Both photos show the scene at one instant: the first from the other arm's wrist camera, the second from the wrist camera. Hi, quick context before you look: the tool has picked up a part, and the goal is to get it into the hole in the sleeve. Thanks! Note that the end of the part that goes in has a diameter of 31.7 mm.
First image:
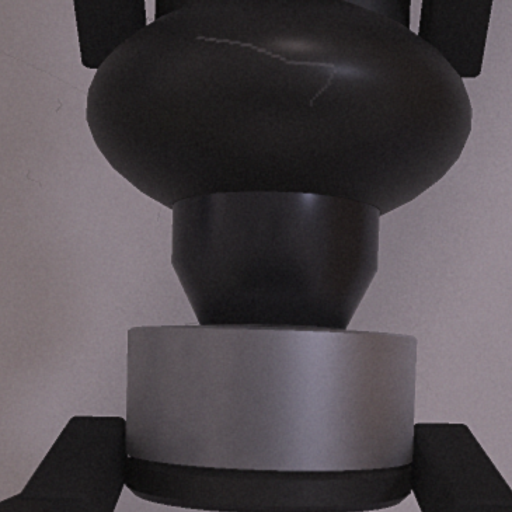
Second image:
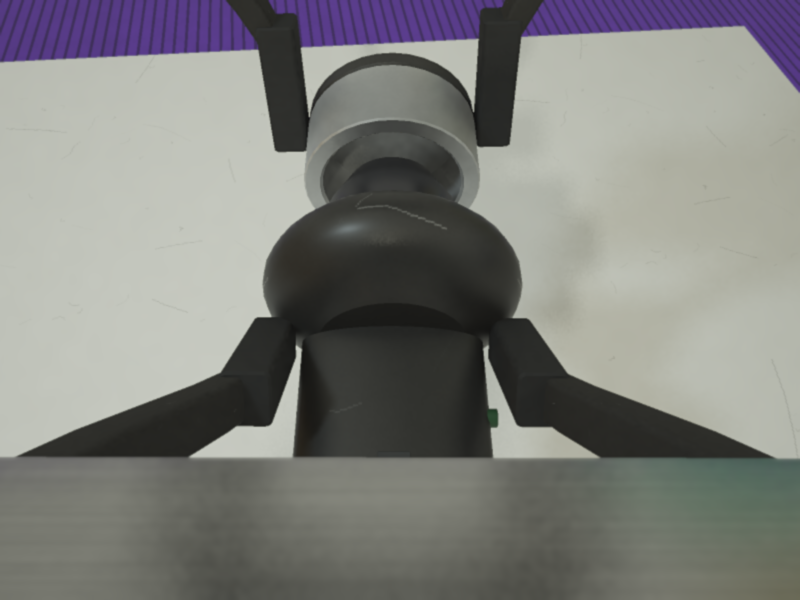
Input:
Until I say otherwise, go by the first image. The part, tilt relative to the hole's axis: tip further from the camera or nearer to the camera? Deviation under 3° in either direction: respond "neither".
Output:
neither
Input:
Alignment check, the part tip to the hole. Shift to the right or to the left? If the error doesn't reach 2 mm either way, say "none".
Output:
none
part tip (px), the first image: (272, 327)
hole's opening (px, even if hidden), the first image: (272, 333)
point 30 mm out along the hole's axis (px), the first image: (278, 136)
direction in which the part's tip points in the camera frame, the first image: [-0.03, 1.00, 0.06]
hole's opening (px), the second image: (392, 187)
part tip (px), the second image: (392, 189)
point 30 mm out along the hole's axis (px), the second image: (392, 284)
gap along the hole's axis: 1 mm
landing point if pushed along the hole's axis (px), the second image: (392, 187)
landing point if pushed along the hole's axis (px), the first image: (272, 333)
